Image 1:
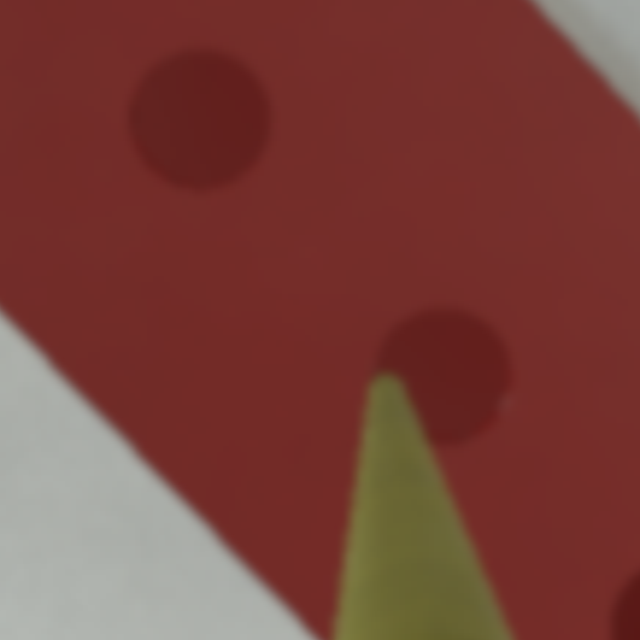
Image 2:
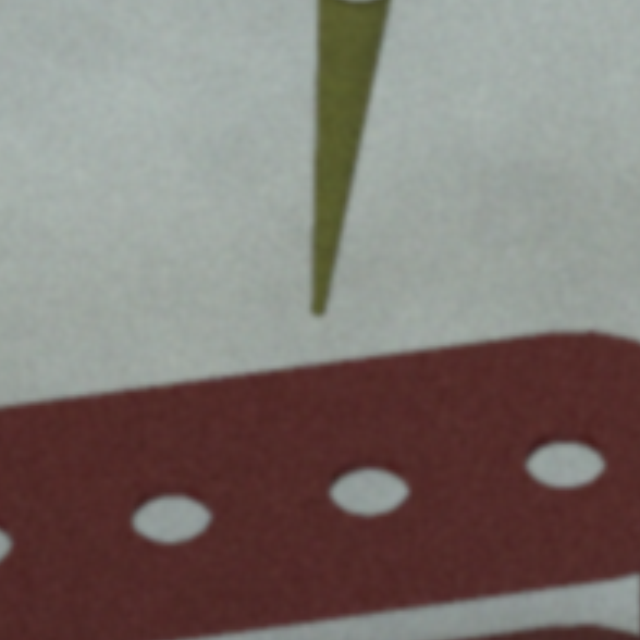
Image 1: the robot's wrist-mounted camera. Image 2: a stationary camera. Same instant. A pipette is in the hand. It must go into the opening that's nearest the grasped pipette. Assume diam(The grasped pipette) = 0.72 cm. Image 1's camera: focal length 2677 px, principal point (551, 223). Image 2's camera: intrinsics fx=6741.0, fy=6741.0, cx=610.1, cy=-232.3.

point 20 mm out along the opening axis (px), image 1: (445, 442)
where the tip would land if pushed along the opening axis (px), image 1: (392, 316)
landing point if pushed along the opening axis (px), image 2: (324, 490)
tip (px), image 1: (386, 390)
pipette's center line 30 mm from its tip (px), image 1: (415, 605)
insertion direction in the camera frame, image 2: [0.00, 0.78, 0.63]

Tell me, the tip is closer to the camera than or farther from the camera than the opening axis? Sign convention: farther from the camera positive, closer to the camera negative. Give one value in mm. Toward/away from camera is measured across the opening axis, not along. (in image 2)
0
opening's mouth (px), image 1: (443, 376)
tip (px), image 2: (318, 311)

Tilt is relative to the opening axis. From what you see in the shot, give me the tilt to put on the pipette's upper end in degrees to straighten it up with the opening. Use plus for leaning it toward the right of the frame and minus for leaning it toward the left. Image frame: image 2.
-6°
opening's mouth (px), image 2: (369, 485)
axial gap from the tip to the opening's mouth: 25 mm

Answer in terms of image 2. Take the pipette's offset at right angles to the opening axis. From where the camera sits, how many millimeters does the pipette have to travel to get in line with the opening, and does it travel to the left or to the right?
4 mm, to the right

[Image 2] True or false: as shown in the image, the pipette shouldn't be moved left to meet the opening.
True
